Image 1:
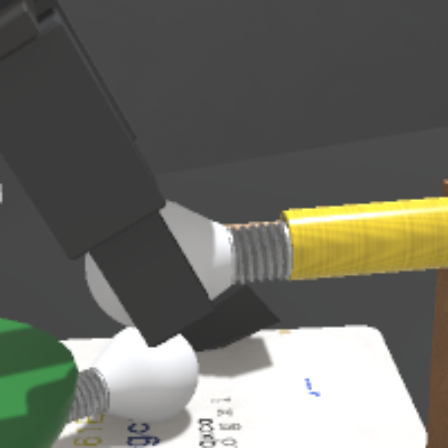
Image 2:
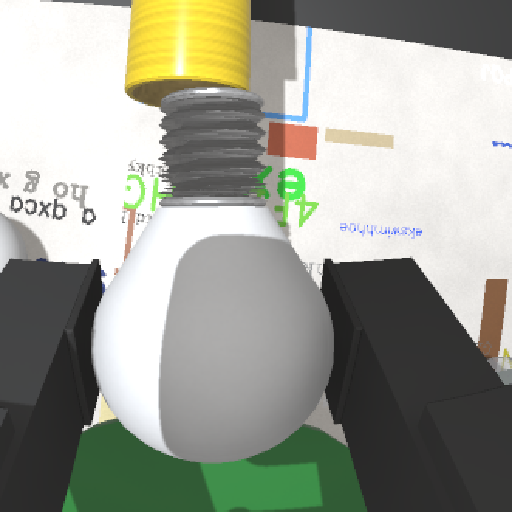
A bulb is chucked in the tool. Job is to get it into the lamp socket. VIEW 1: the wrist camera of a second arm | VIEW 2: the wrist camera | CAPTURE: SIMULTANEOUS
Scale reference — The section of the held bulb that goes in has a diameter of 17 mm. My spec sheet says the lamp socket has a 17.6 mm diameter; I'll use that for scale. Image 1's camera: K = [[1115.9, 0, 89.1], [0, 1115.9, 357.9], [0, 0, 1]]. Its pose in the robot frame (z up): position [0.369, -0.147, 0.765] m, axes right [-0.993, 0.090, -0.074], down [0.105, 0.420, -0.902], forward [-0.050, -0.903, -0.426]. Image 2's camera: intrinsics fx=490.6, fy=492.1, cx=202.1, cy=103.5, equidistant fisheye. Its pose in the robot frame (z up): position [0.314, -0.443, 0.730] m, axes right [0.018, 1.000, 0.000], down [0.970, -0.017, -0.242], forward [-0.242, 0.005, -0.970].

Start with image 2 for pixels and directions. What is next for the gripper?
Swing the bulb's tail end 2° to the left, pivoting on its leading end. Shift the bulb 4 mm to the left. Then push it straight in.

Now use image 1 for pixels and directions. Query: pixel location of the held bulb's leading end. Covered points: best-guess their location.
[286, 249]

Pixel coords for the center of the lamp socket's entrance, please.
[284, 245]

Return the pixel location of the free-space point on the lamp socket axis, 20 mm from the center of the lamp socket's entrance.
[215, 251]

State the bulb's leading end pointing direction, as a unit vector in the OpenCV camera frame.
[0.99, -0.11, 0.03]

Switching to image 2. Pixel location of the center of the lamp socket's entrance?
[187, 96]

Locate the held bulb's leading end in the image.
[212, 99]

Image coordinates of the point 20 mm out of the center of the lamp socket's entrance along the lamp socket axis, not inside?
[181, 223]

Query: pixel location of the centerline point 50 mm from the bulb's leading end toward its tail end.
[212, 411]

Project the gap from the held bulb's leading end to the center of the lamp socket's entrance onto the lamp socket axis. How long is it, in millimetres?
0 mm

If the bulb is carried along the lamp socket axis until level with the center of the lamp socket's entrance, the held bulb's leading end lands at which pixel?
[212, 97]

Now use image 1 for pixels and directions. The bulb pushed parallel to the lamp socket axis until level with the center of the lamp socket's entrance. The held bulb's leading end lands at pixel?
[287, 249]

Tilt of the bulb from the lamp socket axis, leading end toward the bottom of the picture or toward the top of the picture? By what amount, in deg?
up, 1°
